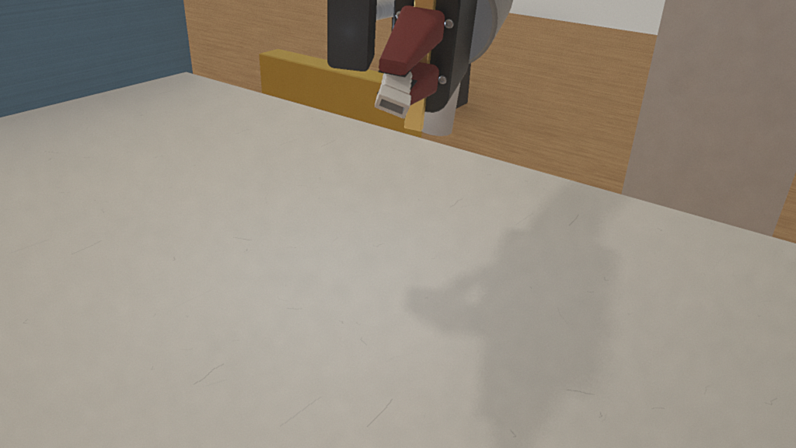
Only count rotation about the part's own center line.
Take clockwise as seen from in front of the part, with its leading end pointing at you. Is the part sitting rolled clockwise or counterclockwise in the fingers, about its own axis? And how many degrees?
18° clockwise
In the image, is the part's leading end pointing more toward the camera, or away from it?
toward
